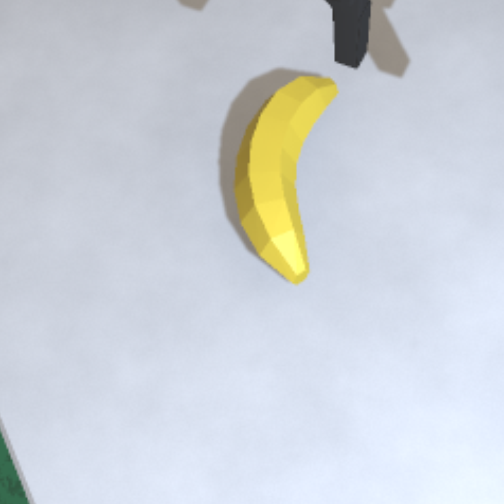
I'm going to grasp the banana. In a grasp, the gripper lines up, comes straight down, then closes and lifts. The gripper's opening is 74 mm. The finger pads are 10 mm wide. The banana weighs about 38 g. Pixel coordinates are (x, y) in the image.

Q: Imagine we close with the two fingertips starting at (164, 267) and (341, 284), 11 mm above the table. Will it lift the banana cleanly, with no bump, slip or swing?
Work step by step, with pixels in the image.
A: Way in: clear.
Between the pads: nothing. They close 2 mm to the side of it.
Answer: No.
